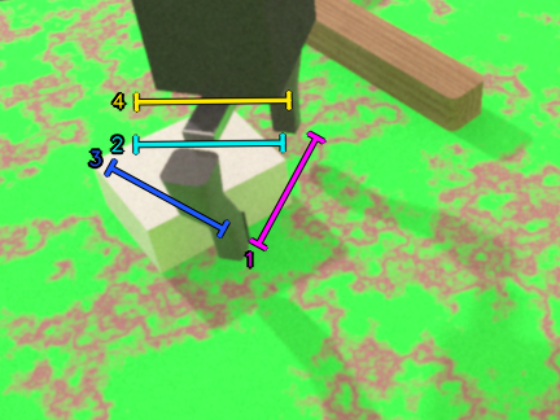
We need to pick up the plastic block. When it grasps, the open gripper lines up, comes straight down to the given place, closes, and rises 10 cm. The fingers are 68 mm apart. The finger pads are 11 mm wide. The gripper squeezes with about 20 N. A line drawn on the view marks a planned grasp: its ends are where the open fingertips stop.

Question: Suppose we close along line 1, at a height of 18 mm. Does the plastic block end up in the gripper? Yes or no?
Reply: No
